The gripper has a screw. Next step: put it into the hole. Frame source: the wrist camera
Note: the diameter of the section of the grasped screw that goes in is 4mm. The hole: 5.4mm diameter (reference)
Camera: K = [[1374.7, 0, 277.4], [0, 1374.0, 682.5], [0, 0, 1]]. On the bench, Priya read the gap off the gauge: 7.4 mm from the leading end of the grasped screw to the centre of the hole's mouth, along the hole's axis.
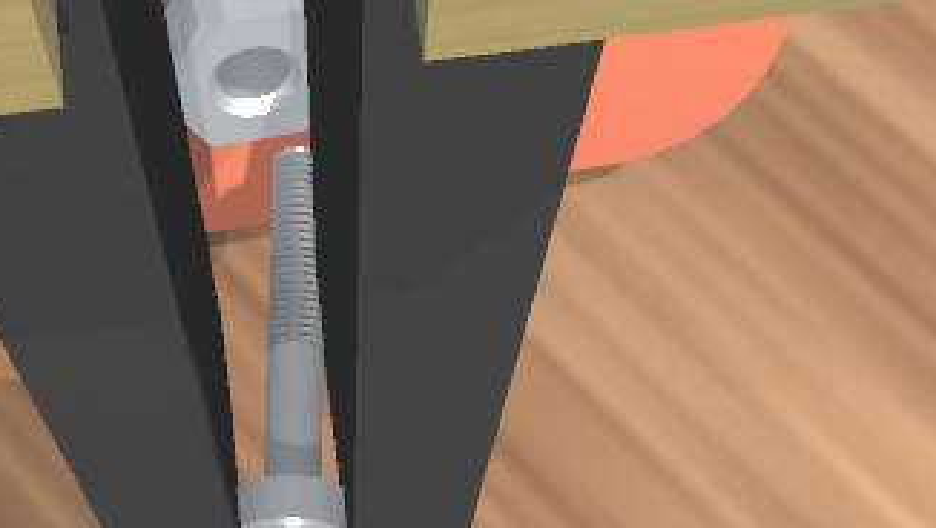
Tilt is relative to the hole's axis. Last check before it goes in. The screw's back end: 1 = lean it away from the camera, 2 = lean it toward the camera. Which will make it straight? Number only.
2

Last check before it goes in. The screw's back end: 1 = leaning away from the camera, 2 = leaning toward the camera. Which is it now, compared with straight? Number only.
1

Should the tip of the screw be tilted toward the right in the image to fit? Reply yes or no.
no
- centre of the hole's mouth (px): [255, 82]
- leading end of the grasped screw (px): [299, 161]
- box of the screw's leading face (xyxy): [271, 145, 327, 177]
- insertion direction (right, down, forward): [-0.17, -0.95, 0.28]
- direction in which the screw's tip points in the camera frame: [0.03, -0.98, 0.21]
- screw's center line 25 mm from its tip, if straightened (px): [367, 480]
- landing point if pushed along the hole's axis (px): [281, 75]
